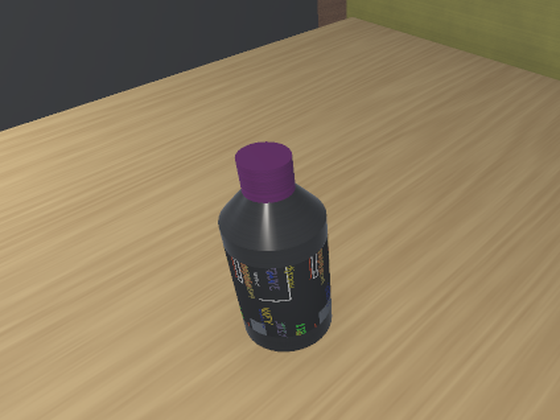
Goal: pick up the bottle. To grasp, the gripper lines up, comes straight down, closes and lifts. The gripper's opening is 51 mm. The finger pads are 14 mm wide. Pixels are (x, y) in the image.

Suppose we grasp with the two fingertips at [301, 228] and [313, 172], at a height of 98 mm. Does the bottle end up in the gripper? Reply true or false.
false
